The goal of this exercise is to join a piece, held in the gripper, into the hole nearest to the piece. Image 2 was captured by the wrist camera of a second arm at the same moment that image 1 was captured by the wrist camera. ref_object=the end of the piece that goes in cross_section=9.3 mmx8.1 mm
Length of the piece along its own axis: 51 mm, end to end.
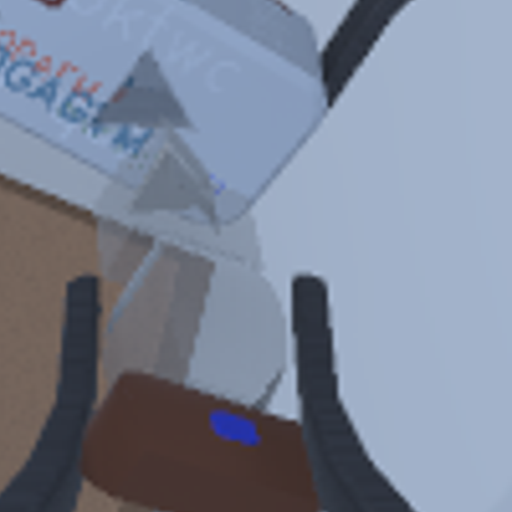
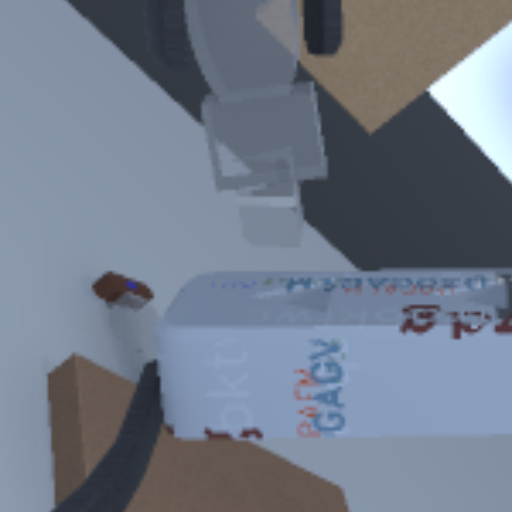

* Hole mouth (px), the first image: (144, 104)
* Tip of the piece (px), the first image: (164, 148)
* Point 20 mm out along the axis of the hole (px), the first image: (143, 204)
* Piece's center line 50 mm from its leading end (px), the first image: (217, 489)
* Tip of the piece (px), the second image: (284, 240)
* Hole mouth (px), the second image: (303, 294)
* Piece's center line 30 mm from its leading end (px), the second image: (246, 26)
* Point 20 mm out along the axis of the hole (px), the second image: (295, 159)
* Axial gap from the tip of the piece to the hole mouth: 8.5 mm
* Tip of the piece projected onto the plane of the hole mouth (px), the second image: (288, 296)
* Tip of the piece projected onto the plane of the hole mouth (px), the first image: (163, 108)
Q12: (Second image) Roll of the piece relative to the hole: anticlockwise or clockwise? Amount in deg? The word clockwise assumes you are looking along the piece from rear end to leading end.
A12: Anticlockwise, 6 degrees
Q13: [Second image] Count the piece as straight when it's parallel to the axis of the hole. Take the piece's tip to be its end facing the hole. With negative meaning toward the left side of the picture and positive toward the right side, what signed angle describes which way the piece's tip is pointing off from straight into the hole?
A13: +6°
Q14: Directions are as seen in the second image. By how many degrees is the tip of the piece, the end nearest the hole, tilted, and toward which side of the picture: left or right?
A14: 6° to the right
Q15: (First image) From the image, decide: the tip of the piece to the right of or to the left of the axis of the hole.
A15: Right
